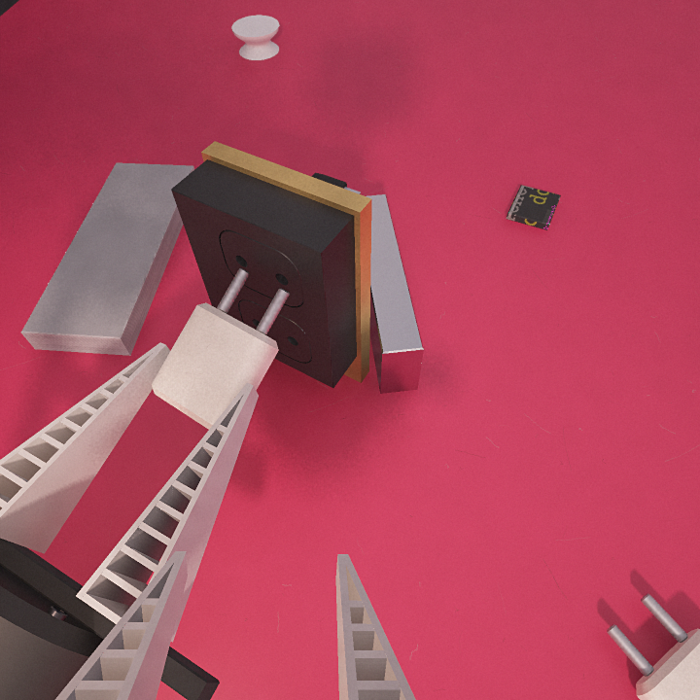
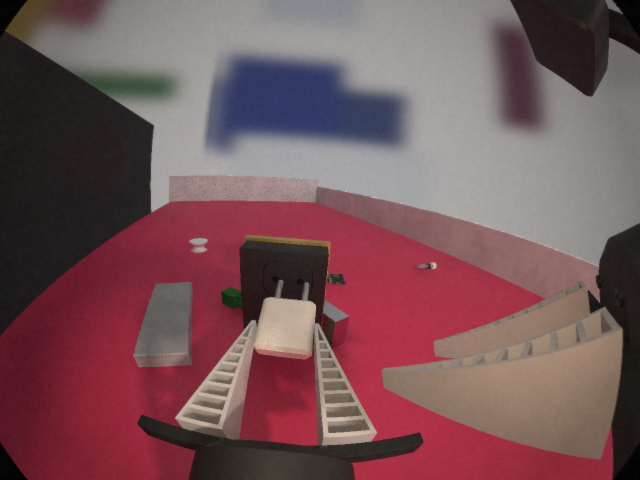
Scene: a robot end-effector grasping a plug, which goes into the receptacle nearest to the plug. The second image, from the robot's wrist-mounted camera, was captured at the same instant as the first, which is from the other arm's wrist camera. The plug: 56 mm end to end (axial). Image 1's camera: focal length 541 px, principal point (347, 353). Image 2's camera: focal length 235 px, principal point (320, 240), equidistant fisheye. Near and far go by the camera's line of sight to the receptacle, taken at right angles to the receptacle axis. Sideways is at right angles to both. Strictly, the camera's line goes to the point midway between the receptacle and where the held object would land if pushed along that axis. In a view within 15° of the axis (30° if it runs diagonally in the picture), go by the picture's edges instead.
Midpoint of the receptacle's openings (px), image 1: (261, 270)
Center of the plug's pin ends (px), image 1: (264, 280)
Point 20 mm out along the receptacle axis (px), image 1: (228, 305)
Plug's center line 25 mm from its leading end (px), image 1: (231, 339)
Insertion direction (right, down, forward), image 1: [0.52, -0.70, 0.49]
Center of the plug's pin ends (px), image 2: (293, 282)
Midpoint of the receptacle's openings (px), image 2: (287, 280)
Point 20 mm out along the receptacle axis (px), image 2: (284, 293)
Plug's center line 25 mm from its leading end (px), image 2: (288, 311)
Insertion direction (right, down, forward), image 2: [-0.01, -0.26, 0.96]
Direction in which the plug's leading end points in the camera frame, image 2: [0.06, -0.66, 0.75]
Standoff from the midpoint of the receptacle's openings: 4.5 mm
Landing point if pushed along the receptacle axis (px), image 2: (294, 279)
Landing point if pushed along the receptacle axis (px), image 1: (271, 272)
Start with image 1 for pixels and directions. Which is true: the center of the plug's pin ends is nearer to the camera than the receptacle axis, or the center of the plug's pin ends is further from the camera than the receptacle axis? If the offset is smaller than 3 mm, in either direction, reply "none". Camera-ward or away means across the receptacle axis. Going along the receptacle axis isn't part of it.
Nearer
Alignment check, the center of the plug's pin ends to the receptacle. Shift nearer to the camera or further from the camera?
Further
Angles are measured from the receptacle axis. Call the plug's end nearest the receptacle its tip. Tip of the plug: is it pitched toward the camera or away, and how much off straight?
Toward, 23°
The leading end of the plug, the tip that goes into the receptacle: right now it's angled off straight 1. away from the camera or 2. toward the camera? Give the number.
2
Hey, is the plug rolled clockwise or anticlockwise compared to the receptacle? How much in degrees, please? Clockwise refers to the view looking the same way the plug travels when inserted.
Anticlockwise, 1°
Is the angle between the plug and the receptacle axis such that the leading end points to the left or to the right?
Left
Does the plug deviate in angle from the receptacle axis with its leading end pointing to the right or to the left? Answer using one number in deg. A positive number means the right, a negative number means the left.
-13
